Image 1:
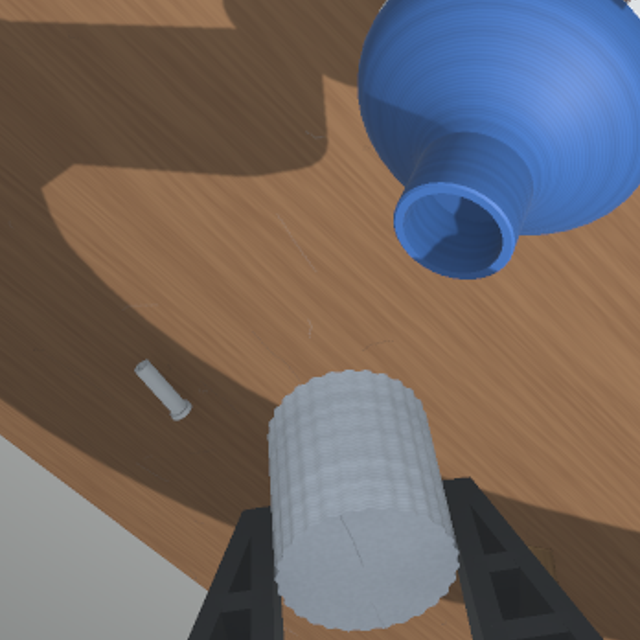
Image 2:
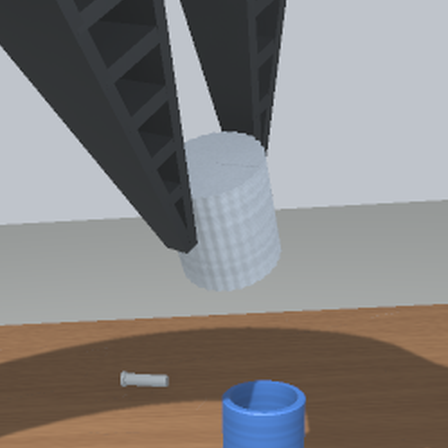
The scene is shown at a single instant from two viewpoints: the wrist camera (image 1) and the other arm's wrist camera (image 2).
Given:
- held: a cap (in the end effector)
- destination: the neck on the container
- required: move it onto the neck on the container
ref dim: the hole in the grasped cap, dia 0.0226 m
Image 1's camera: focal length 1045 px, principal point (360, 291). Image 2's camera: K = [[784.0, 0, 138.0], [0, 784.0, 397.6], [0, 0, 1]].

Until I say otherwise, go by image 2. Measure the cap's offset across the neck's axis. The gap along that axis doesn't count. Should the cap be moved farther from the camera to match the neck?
No
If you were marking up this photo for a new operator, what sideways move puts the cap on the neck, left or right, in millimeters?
Right, 8.2 mm
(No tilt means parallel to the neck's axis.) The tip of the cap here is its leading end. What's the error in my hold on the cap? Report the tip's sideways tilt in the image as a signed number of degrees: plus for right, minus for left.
9°
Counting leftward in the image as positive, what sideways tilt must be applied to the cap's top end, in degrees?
-9°
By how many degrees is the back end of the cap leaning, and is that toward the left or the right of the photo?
9°, toward the left.
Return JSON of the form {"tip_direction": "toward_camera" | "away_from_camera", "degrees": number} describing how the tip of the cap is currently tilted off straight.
{"tip_direction": "away_from_camera", "degrees": 26}
